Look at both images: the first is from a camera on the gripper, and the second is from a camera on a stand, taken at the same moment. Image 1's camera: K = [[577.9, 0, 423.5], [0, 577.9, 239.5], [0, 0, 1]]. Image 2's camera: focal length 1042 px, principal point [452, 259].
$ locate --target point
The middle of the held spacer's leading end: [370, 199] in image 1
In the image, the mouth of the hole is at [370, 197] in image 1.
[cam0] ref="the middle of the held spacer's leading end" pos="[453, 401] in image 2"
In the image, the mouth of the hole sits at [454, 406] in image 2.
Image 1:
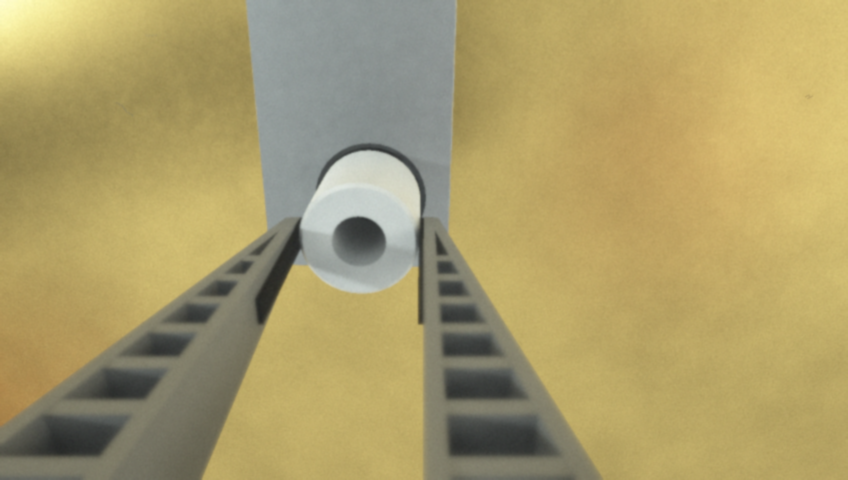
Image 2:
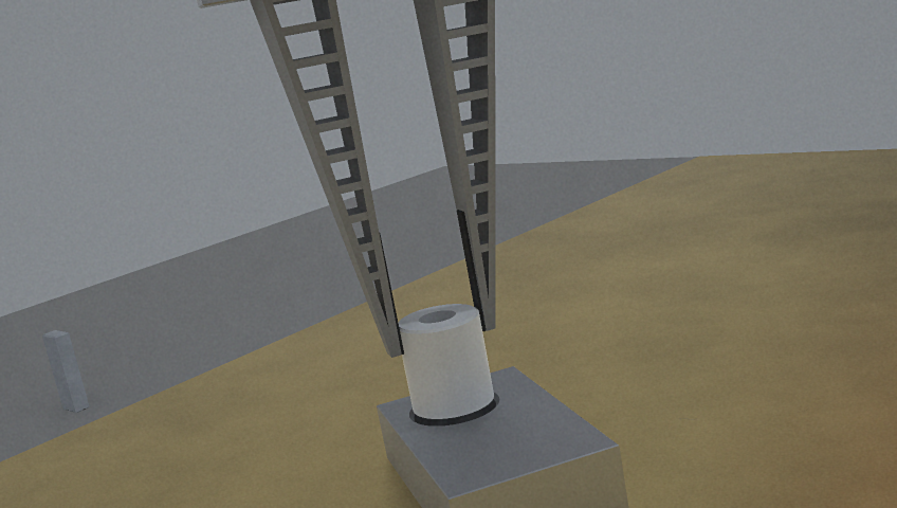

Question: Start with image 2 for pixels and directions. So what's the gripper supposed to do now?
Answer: It's lined up and straight, so slide it straight in.
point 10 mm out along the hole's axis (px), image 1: [367, 209]
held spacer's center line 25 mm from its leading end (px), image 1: [361, 233]
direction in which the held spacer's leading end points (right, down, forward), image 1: [0.00, -0.39, 0.92]
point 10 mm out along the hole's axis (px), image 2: [448, 378]
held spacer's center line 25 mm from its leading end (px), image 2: [439, 330]
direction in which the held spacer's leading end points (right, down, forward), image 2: [0.18, 0.96, 0.23]
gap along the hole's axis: 0.002 m
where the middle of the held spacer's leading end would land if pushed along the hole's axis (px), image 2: [454, 406]
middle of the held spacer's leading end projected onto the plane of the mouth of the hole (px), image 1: [370, 197]
